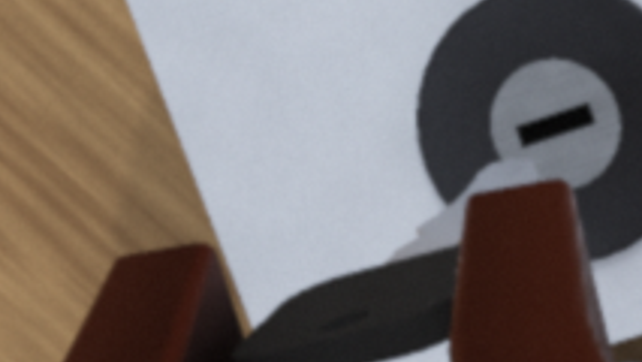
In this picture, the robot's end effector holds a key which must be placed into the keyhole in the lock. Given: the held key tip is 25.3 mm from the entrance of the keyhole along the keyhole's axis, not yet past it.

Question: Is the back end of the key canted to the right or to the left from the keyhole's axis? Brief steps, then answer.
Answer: Tip at (505, 170)
50 mm back along its center line: (339, 349)
If it were straight, that would be at (365, 292)
The difference has a component of 28.1 px to the left
At about 12.73 px/mm, that's 28.1 / 12.73 = 2.2 mm
Its back end leans asin(2.2 / 50) = 3° that way, so its tip points to the right
Final answer: left
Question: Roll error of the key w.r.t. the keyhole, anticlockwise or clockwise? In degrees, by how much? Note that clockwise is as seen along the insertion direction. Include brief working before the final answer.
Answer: Across its tip, its midline runs from (502, 160) to (508, 179)
Matched to the keyhole, that would run from (501, 160) to (508, 179)
So it's rolled about 2° clockwise
Final answer: clockwise, 2°
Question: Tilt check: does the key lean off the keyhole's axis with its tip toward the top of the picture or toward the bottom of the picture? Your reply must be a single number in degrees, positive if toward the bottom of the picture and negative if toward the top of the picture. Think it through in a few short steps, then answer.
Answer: Tip at (505, 170)
50 mm back along its center line: (339, 349)
If it were straight, that would be at (365, 292)
The difference has a component of 59.9 px toward the bottom of the picture
At about 12.75 px/mm, that's 59.9 / 12.75 = 4.7 mm
Its back end leans asin(4.7 / 50) = 5° that way, so its tip points toward the top of the picture
Final answer: -5
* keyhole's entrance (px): (555, 125)
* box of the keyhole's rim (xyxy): [514, 101, 596, 148]
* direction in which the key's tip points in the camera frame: [0.22, -0.33, 0.92]
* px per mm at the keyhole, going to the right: 9.4
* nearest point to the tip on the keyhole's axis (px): (503, 169)
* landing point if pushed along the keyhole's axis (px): (556, 125)
